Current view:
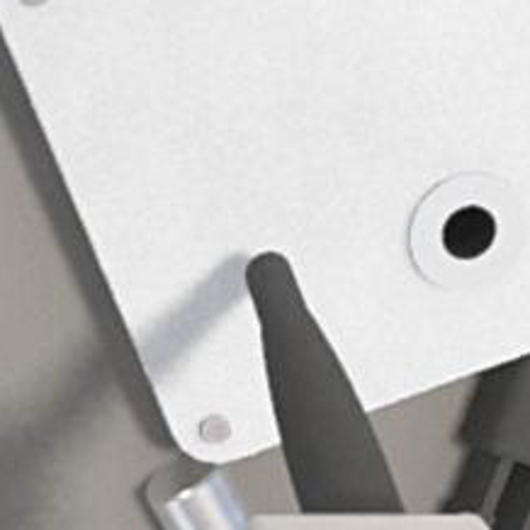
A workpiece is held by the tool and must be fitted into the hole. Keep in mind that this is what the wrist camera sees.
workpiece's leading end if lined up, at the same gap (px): (479, 243)
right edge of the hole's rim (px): (495, 232)
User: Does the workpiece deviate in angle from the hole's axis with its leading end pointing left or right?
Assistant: left
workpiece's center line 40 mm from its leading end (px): (330, 449)
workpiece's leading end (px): (267, 272)
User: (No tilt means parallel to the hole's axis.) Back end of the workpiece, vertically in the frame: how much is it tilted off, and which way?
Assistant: 7°, down
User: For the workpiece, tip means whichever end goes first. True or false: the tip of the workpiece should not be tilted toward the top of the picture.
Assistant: True
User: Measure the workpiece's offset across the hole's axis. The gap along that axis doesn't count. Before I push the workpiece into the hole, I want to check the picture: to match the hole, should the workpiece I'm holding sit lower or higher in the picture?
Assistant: higher
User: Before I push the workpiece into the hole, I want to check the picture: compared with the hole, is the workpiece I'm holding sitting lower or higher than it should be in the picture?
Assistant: lower
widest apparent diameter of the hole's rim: 57 px
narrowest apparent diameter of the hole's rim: 49 px
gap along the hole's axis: 4.8 mm
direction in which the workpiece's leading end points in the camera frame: [-0.05, -0.58, 0.82]
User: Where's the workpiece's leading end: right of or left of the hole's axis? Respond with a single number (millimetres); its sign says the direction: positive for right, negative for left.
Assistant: -24.1
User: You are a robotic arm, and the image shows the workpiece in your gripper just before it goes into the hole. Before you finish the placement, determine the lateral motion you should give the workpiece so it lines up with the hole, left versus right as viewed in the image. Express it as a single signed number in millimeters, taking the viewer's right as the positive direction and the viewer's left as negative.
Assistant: +24.1 mm
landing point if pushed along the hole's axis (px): (263, 261)
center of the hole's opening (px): (468, 232)
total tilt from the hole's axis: 8 degrees
